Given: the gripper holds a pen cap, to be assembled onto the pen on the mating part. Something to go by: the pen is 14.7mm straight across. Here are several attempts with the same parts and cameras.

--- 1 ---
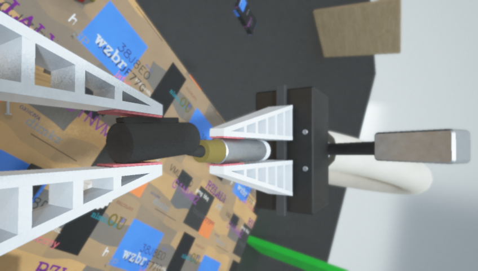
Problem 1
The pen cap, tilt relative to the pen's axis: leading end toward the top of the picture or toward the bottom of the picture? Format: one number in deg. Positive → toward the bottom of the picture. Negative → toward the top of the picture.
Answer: -5
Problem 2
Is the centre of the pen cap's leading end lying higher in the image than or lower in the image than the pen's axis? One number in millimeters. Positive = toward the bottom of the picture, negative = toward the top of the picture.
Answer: -7.3
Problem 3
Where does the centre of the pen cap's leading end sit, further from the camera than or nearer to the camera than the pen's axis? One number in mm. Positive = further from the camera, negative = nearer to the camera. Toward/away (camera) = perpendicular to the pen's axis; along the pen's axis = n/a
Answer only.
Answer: -0.4
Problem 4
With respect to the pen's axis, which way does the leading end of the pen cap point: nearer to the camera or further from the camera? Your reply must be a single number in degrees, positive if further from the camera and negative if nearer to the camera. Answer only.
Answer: 1
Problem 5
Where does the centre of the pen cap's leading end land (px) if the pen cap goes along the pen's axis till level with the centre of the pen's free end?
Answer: [189, 138]
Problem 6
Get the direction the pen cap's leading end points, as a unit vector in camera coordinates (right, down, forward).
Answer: [0.50, -0.06, 0.86]

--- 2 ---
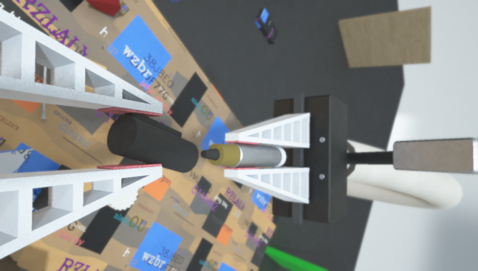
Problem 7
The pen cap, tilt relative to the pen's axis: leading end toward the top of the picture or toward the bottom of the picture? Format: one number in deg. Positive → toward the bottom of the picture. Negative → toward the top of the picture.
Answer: 12
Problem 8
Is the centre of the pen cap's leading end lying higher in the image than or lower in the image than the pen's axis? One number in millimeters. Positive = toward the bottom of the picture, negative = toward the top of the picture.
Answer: 2.0
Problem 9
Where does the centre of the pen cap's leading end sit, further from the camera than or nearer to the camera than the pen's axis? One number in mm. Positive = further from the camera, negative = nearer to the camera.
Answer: 1.9
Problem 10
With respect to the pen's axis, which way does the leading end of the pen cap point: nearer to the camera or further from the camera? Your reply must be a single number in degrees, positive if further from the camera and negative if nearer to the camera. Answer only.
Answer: 7
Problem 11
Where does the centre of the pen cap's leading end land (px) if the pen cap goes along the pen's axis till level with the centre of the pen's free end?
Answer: [200, 157]
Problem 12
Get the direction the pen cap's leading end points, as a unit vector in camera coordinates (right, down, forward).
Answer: [0.46, 0.26, 0.85]

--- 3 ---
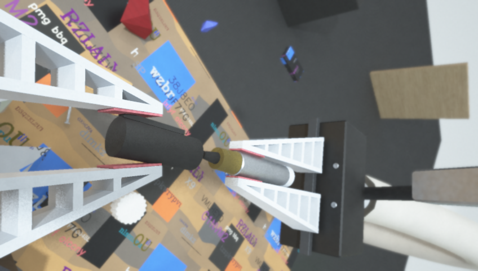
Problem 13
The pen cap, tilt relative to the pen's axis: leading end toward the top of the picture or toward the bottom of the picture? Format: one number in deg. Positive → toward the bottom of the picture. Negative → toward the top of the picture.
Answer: -1
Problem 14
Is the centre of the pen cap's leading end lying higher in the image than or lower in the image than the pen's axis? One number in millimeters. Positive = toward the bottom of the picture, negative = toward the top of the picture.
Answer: 1.3
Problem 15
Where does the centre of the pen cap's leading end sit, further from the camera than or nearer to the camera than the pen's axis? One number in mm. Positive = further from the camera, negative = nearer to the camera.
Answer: -2.9
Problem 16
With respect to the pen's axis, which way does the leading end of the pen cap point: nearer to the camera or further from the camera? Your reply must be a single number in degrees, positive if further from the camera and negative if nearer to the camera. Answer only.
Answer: 1
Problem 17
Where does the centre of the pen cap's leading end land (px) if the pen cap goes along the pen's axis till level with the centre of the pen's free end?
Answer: [205, 157]
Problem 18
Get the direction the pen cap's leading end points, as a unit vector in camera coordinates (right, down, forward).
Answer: [0.63, 0.21, 0.75]

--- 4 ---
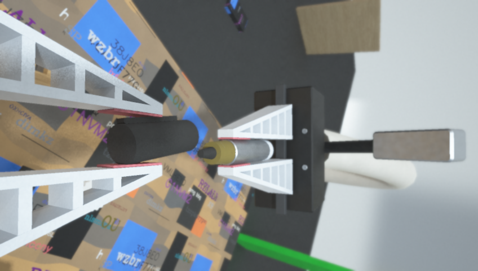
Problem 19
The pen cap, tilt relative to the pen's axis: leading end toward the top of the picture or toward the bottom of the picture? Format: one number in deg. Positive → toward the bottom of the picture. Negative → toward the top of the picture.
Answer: -6
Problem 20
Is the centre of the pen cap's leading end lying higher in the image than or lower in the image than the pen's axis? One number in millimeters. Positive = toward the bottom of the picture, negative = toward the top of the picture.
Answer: -9.9
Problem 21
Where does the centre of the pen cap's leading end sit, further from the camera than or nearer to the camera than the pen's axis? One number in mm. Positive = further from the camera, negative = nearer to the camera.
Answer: 8.0
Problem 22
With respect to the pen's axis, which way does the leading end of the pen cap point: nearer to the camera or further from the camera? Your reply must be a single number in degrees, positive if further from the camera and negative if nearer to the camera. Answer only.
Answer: 0
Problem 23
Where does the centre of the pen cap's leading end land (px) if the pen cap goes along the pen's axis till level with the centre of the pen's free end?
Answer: [188, 135]
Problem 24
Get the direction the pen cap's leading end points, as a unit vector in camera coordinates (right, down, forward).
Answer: [0.46, -0.10, 0.88]

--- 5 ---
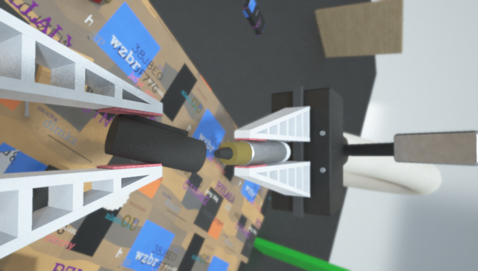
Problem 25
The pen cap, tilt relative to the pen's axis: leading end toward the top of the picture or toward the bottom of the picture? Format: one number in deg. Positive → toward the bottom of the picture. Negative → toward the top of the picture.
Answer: 15
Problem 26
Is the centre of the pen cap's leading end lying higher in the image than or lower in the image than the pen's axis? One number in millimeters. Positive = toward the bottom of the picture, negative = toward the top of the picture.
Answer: 1.3
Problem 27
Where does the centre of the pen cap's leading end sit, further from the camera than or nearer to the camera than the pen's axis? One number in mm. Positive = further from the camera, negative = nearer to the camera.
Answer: 4.5
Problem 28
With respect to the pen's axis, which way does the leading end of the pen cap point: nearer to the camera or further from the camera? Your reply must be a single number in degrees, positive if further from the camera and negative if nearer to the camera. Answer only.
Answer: -22
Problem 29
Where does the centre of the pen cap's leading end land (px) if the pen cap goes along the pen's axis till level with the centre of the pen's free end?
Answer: [210, 156]
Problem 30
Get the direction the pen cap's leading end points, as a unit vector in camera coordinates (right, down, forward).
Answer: [0.78, 0.25, 0.58]

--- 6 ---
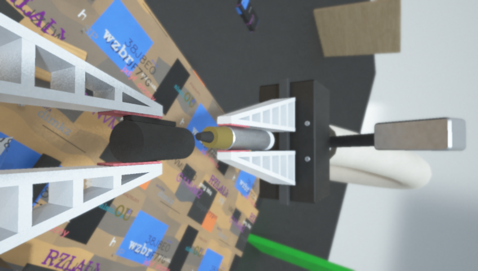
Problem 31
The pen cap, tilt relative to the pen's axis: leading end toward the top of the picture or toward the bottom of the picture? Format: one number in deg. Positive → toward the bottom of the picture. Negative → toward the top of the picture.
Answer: 0
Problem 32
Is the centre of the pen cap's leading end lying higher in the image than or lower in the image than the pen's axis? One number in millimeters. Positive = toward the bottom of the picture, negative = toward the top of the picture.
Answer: 4.3
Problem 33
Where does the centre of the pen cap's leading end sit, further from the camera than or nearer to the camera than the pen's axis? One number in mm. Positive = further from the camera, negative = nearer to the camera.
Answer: 3.0
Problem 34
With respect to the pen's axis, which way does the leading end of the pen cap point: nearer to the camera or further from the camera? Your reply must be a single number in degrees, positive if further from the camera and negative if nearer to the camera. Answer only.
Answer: 11
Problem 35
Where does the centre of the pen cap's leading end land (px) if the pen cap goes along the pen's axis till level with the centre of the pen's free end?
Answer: [193, 143]
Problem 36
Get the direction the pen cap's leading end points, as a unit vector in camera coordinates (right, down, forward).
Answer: [0.33, 0.02, 0.94]

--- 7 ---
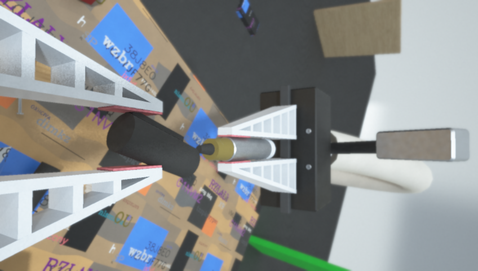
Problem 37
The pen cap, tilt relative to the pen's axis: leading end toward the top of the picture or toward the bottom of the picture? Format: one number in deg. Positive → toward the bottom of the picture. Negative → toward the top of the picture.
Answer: 19
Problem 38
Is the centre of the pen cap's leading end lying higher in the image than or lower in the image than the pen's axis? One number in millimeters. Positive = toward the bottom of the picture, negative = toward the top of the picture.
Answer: 7.0
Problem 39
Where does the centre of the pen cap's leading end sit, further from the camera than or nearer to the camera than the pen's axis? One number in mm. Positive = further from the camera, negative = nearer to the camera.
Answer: -0.5
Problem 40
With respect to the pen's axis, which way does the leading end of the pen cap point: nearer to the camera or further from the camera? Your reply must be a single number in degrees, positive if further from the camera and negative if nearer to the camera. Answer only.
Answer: -1
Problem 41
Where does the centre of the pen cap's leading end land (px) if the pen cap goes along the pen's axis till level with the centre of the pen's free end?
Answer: [199, 161]
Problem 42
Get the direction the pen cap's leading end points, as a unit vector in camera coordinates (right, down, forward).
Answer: [0.51, 0.35, 0.79]
